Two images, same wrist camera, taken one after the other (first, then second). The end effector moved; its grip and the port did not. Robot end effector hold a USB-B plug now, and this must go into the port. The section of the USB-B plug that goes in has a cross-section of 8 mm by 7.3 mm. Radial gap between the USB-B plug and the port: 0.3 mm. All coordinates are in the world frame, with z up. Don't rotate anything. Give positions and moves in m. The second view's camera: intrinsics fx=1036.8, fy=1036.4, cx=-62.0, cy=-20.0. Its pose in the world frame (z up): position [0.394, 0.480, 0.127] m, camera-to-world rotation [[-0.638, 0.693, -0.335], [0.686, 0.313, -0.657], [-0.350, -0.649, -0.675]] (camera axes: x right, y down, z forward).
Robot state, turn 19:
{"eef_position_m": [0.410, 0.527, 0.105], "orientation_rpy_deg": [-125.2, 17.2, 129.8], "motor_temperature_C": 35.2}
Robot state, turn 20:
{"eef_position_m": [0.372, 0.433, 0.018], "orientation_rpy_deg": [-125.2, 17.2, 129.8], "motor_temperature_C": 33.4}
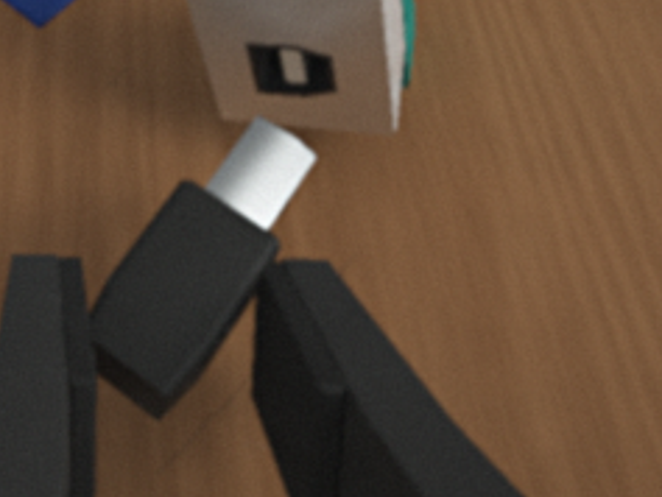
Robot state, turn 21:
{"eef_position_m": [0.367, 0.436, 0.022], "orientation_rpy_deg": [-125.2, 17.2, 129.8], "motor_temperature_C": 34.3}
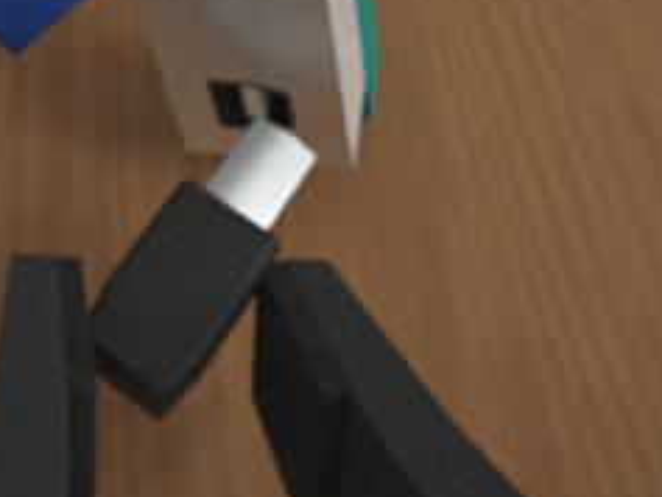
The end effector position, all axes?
[0.367, 0.436, 0.022]
